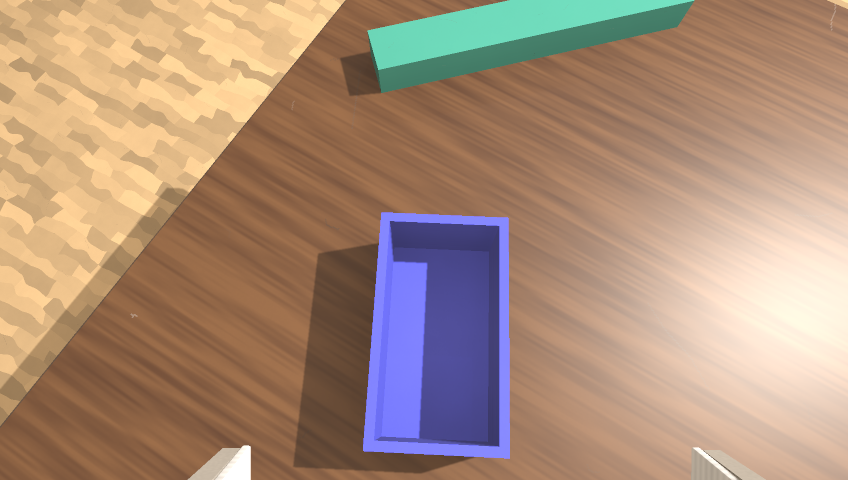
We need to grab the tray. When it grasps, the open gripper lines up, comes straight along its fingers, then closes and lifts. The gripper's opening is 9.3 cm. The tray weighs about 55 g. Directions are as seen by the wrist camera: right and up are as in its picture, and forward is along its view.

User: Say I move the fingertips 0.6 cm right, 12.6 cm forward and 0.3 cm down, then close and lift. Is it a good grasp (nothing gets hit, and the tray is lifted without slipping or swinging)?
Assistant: Yes.

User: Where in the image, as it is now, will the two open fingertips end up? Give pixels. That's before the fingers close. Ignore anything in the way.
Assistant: [356, 355] and [561, 356]

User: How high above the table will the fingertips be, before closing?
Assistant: 1.5 cm

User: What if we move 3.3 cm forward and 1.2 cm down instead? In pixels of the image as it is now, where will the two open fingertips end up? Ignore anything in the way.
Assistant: [291, 463] and [628, 465]

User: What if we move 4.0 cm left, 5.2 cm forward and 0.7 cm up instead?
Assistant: [178, 378] and [477, 380]

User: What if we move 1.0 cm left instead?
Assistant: [204, 473] and [643, 475]

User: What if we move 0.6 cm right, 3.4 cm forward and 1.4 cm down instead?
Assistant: [314, 470] and [649, 471]

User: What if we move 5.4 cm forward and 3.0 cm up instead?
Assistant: [307, 301] and [602, 302]
